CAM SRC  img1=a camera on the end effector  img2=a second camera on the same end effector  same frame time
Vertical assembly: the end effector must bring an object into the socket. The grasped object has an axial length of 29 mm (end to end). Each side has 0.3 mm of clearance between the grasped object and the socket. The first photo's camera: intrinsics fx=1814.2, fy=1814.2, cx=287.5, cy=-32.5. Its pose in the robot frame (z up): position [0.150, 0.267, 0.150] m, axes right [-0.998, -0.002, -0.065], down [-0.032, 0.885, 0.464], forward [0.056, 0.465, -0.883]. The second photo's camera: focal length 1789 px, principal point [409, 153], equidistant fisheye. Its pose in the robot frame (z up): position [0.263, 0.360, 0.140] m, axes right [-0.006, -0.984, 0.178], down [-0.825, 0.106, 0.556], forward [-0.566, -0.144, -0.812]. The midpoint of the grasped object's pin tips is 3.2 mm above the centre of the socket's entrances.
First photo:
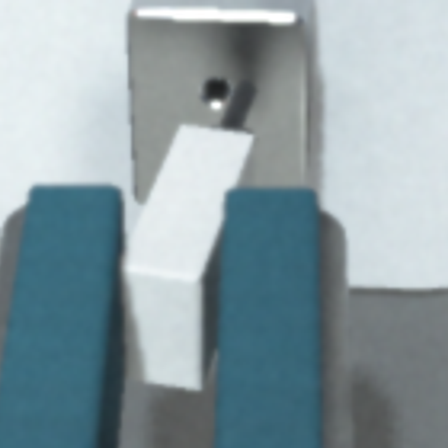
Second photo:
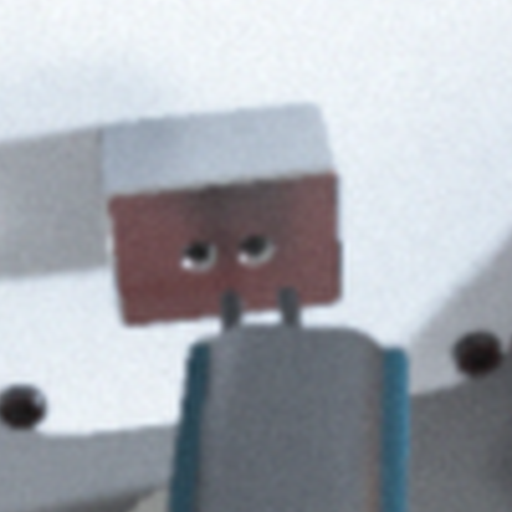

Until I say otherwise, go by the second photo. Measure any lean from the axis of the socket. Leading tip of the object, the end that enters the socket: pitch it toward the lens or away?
Toward the lens

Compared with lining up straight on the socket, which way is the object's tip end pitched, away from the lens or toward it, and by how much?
Away from the lens, 8°
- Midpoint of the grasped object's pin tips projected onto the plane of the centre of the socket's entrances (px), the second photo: [254, 275]
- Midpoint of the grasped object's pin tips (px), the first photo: [245, 114]

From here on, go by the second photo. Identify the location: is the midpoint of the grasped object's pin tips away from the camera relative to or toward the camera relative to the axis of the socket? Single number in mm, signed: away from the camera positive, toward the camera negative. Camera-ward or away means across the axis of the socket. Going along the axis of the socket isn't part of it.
3.1

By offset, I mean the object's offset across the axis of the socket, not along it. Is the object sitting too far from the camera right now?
Yes
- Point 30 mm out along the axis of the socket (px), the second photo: [265, 487]
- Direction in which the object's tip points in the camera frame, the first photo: [0.20, -0.49, 0.85]
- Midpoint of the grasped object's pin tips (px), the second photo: [258, 297]
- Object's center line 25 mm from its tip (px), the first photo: [172, 300]
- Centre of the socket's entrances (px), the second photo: [226, 252]
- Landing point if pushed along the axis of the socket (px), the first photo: [248, 94]

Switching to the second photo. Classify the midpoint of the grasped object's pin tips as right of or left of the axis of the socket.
Right

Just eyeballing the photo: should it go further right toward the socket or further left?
It should go further left.
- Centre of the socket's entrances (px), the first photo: [216, 116]

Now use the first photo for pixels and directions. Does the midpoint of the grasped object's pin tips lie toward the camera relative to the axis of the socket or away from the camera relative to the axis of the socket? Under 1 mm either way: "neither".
Toward

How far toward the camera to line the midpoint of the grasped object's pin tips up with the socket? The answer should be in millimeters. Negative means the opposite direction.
-2.8
